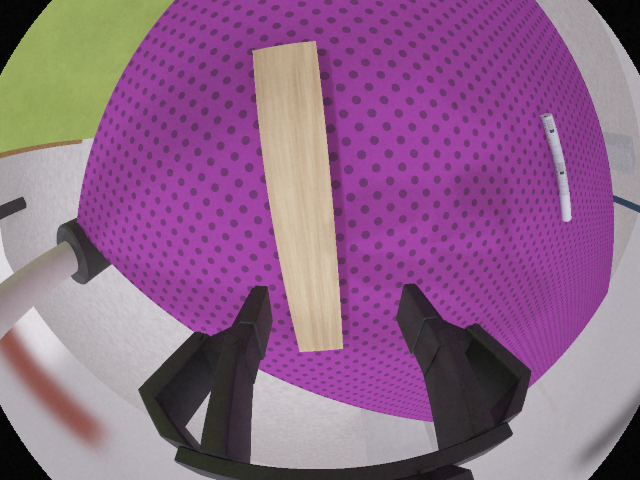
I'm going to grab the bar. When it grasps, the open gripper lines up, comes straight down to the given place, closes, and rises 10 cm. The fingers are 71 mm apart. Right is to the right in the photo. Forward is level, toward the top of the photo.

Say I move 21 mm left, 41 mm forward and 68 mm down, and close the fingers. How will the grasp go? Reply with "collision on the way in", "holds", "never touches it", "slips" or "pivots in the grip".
holds

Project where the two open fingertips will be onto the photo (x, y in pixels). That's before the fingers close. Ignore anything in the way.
[256, 202] and [350, 202]

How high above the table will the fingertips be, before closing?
5 mm
